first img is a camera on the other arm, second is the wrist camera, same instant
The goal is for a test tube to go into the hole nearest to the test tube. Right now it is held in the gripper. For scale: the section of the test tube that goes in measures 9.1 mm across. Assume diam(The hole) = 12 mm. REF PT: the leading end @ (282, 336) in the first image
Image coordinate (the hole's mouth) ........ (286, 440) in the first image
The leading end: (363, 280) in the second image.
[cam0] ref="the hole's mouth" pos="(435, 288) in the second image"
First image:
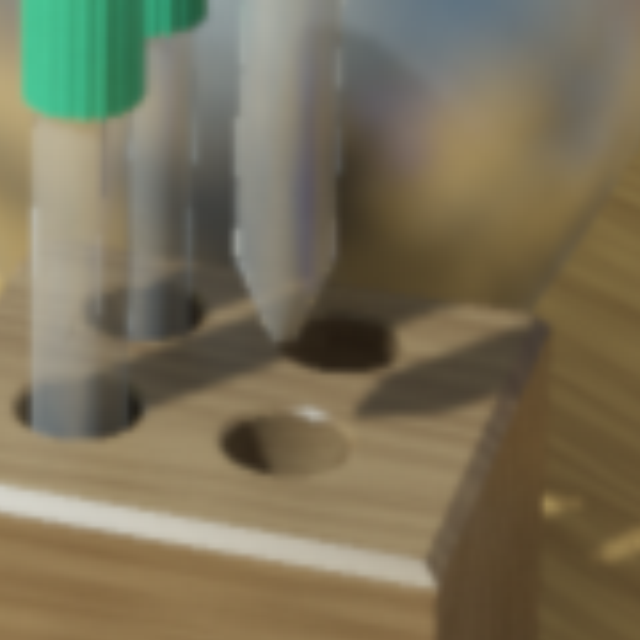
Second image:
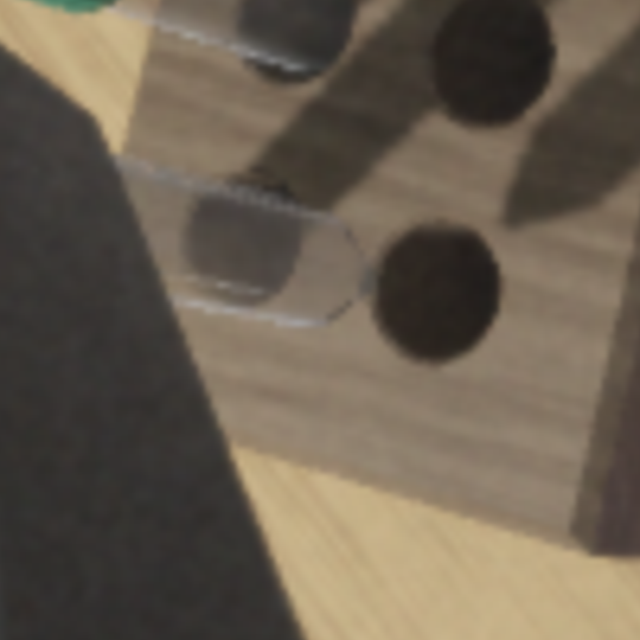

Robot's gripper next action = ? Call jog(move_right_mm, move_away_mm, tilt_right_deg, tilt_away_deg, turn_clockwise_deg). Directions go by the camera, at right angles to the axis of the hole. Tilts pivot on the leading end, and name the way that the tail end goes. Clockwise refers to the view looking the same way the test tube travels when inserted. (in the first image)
jog(0.6, 0.5, 0, 0, 0)
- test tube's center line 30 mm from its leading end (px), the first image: (291, 32)
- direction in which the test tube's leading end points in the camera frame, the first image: [-0.02, 0.97, 0.25]
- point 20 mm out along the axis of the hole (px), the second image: (313, 261)
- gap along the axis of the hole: 10.9 mm
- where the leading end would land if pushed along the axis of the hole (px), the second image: (428, 294)
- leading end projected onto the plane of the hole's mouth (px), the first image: (279, 443)
